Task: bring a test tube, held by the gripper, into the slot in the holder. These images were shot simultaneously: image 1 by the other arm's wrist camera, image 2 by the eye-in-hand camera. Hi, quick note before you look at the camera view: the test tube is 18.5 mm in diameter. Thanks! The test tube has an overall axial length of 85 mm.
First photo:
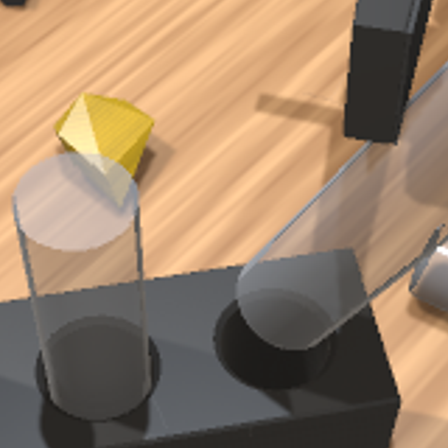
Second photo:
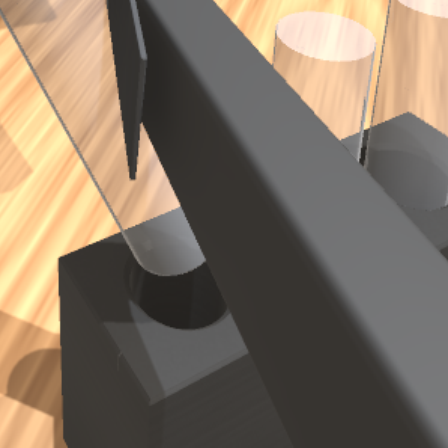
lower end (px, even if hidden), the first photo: (282, 302)
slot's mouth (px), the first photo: (275, 339)
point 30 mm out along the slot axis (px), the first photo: (285, 237)
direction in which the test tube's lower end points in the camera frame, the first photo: [-0.38, 0.35, 0.85]
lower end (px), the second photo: (179, 238)
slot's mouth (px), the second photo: (179, 279)
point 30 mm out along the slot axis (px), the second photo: (185, 157)
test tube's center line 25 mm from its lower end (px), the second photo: (126, 139)
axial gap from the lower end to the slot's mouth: 1.12 cm
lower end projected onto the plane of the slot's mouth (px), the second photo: (177, 281)
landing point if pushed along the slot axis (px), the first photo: (279, 337)

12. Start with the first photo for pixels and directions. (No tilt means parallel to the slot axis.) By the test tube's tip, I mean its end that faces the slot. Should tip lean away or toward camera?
toward

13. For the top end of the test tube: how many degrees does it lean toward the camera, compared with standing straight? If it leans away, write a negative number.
+6.3°

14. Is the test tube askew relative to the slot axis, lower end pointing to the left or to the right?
left

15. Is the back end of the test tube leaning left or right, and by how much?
Right, 23.6°
